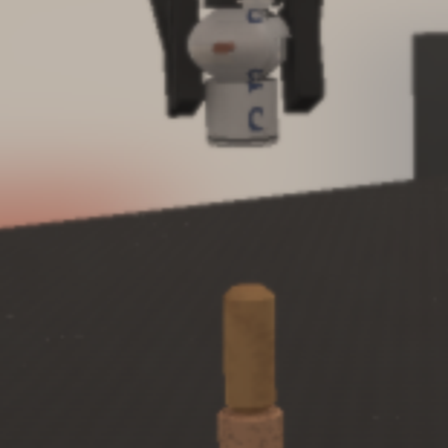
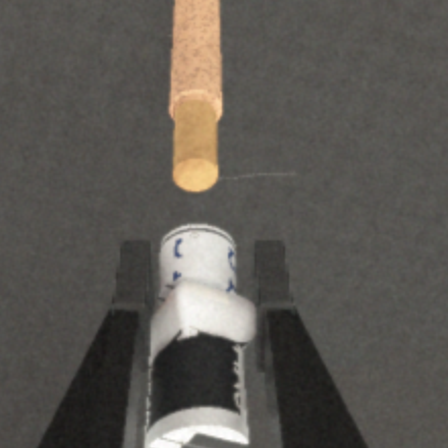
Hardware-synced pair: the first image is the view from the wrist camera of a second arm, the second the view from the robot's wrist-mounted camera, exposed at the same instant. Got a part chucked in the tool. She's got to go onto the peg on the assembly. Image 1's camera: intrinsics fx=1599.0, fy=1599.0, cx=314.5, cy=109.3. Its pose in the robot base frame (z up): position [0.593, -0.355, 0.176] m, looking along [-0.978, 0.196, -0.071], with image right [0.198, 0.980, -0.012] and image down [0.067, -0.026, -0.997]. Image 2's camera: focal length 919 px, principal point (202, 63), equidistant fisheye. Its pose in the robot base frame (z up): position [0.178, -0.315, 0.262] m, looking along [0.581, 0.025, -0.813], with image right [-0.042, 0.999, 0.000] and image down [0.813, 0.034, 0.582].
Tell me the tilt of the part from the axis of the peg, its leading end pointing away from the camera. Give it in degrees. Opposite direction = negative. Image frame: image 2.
-2

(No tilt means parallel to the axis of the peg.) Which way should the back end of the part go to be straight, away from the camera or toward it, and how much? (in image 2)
Toward the camera, 2 degrees.

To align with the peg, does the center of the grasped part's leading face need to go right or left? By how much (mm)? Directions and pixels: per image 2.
left, 0.6 mm

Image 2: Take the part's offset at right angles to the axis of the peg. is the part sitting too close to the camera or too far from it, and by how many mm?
too close to the camera, 7.2 mm

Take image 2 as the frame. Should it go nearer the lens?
No
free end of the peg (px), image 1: (248, 287)
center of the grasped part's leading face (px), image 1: (242, 143)
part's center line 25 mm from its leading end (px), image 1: (240, 8)
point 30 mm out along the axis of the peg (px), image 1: (246, 123)
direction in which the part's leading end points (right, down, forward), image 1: [0.01, 0.99, 0.11]
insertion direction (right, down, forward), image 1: [0.01, 1.00, 0.07]
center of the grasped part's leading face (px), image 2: (197, 248)
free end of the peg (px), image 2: (195, 180)
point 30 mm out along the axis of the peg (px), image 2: (194, 292)
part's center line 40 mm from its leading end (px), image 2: (195, 444)
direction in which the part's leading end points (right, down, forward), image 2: [0.00, -0.61, 0.79]
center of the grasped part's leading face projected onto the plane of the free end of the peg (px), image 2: (198, 154)
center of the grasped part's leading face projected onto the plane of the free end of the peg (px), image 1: (244, 280)

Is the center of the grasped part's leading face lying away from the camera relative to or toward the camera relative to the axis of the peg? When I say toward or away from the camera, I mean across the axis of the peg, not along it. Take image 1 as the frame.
away

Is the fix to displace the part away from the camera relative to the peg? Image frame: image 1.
No
